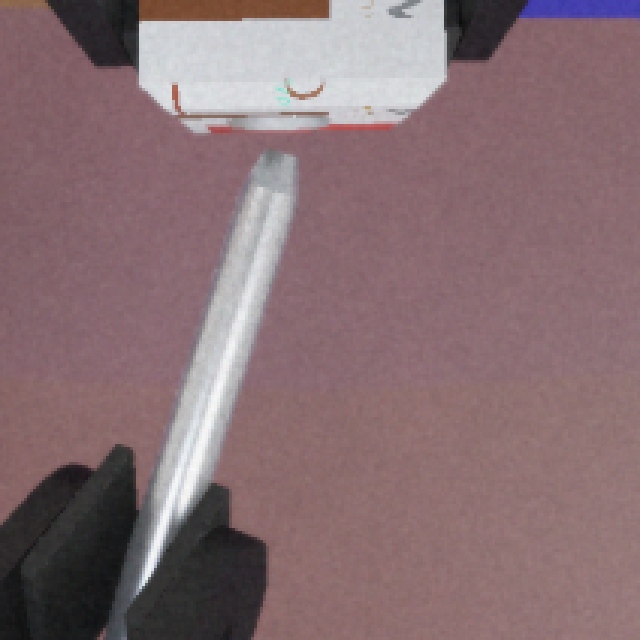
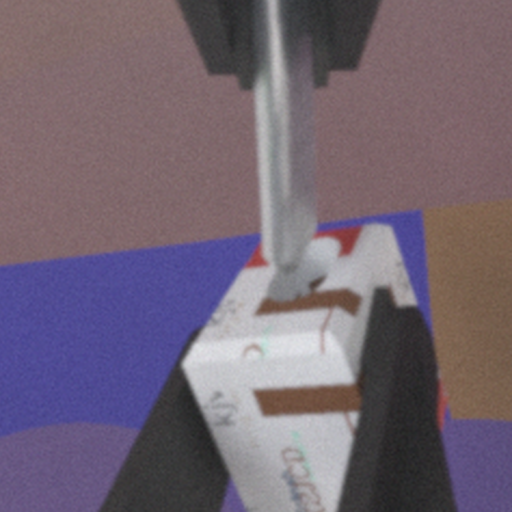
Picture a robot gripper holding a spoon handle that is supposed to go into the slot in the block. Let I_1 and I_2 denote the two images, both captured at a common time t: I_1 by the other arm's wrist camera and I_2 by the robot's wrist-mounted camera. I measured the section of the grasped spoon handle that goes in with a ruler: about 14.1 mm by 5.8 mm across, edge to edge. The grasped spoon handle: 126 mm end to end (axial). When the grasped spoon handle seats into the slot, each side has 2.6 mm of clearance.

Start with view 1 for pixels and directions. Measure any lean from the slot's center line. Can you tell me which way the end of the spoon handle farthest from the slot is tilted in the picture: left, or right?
Left
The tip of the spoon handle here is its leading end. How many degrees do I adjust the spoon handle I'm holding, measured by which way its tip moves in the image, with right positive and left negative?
-18°
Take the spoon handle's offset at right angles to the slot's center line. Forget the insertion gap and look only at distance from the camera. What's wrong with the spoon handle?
Too close to the camera.
